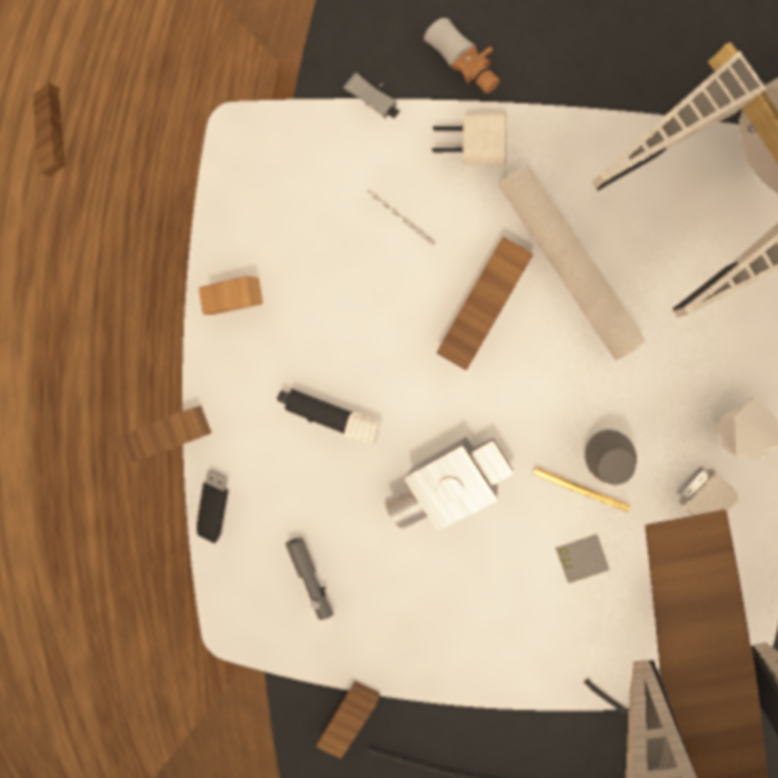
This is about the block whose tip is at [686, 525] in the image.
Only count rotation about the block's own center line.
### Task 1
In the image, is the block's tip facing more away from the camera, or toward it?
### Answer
away
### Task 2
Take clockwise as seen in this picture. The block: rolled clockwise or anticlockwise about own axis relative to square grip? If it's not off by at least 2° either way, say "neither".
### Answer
anticlockwise
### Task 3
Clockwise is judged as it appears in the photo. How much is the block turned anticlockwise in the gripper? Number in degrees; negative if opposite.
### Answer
17
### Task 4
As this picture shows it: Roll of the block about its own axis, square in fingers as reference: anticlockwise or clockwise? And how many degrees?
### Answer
anticlockwise, 17°
